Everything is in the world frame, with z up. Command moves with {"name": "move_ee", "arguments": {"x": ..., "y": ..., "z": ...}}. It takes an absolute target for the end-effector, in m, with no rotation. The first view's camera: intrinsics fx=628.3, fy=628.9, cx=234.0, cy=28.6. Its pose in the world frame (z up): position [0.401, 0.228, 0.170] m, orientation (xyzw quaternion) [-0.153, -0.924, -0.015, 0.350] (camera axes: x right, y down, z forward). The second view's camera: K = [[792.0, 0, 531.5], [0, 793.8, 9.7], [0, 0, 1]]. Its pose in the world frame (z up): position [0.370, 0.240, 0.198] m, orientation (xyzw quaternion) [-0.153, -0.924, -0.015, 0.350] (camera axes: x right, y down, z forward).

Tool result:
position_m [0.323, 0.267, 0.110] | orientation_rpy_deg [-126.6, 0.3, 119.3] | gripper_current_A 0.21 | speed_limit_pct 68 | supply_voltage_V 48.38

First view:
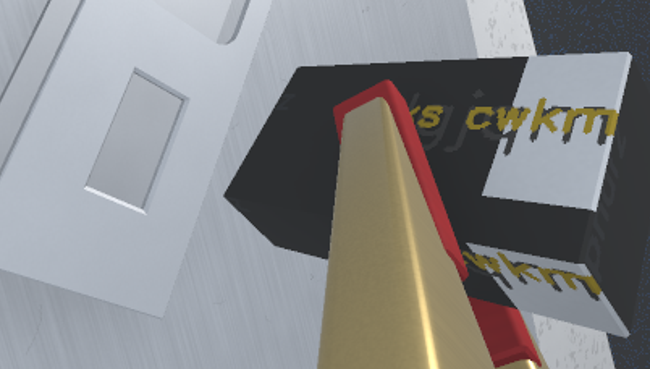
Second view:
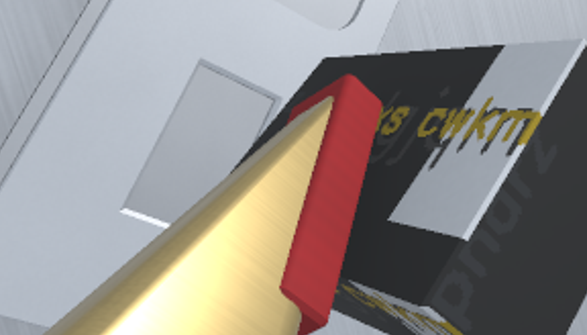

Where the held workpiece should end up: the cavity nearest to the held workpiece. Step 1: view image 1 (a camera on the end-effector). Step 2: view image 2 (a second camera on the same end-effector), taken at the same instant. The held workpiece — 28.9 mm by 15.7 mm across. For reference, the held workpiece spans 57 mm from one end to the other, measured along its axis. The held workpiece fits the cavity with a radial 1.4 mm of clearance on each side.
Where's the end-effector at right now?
[0.323, 0.267, 0.110]
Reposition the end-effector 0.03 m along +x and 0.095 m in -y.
{"name": "move_ee", "arguments": {"x": 0.353, "y": 0.172, "z": 0.110}}
